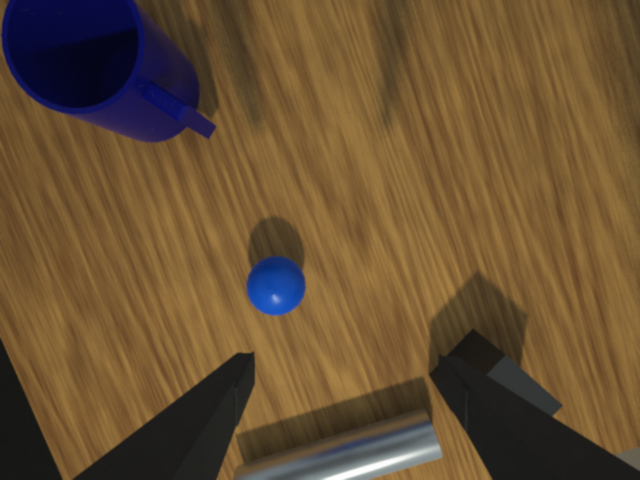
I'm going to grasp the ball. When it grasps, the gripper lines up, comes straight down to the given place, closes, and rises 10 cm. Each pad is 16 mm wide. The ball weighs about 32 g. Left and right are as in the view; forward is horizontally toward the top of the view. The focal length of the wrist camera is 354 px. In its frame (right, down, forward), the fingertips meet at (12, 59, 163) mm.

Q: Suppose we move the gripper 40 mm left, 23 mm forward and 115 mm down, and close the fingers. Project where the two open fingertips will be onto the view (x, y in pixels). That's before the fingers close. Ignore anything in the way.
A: (233, 273) and (340, 274)

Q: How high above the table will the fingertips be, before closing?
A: 26 mm

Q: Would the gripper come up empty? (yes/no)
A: no
